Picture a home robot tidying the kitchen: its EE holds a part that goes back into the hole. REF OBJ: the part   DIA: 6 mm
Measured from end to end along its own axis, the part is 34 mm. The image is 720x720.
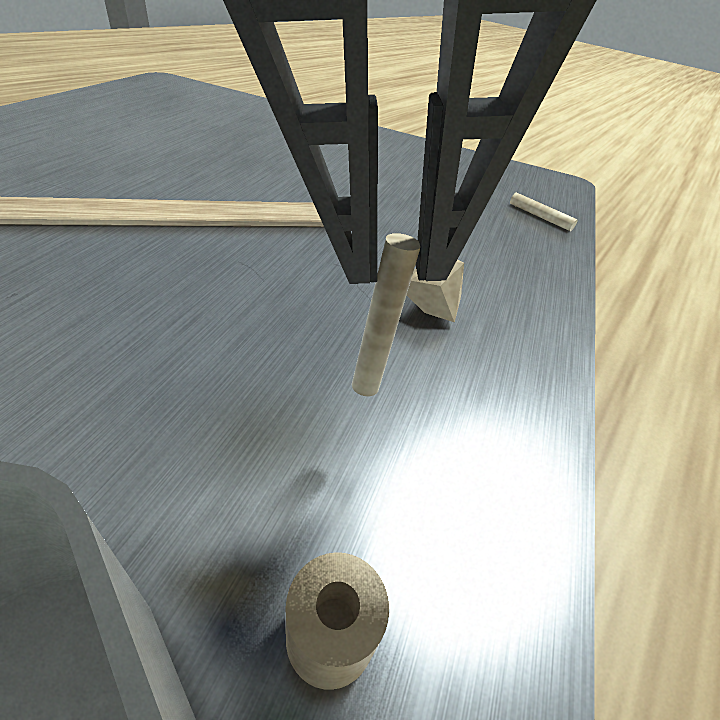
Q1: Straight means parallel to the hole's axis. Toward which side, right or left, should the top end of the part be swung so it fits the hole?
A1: left
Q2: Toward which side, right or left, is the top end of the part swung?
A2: right
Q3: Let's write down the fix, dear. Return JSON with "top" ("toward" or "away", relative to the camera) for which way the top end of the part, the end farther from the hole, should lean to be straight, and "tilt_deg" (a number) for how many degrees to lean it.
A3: {"top": "toward", "tilt_deg": 4}
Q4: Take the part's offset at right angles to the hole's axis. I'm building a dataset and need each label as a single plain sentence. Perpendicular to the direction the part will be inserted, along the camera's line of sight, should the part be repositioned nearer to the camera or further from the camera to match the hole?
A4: It should be repositioned nearer to the camera.
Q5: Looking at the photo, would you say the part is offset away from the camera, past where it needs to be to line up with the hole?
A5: Yes
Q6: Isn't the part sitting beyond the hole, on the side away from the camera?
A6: Yes
